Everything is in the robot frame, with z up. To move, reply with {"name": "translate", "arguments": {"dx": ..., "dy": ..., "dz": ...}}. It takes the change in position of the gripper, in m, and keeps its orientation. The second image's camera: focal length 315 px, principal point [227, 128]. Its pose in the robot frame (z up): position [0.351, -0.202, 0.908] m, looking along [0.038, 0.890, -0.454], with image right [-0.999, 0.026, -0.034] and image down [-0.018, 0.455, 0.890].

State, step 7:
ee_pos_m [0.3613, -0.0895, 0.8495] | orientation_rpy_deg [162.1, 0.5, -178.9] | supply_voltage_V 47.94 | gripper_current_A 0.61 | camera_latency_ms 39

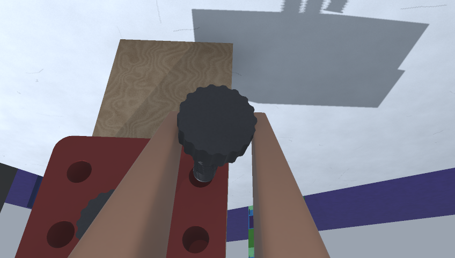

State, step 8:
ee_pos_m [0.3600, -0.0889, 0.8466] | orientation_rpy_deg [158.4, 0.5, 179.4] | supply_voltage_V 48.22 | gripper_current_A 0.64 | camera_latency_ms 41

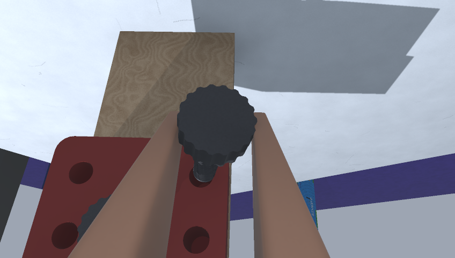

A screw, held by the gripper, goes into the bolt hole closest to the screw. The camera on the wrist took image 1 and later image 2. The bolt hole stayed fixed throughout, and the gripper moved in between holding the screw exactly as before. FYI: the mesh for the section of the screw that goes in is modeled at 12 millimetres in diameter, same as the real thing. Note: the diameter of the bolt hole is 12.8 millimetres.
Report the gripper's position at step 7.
[0.3613, -0.0895, 0.8495]
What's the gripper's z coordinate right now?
0.8466 m
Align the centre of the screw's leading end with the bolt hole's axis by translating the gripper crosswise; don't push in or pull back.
{"name": "translate", "arguments": {"dx": 0.0018, "dy": 0.0000, "dz": 0.0014}}
